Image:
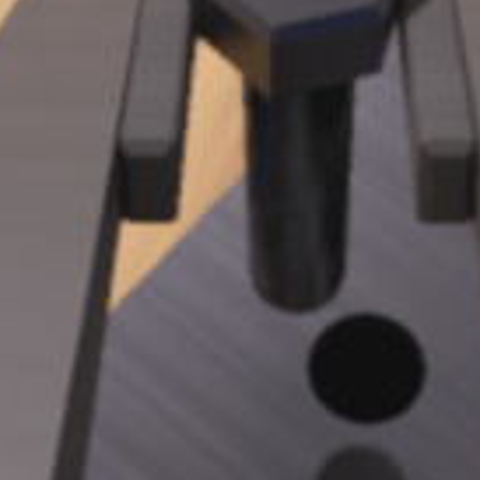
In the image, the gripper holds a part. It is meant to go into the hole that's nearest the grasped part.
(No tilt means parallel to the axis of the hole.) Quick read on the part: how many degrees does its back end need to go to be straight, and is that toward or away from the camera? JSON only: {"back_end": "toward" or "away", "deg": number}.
{"back_end": "toward", "deg": 2}
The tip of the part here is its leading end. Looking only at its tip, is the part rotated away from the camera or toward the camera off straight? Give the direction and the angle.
Toward the camera, 2°
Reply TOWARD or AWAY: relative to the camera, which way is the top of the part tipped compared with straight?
AWAY
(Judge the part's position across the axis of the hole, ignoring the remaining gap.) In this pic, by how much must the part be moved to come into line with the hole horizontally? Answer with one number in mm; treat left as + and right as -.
-4.4 mm
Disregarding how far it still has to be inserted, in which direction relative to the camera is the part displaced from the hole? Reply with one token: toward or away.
away
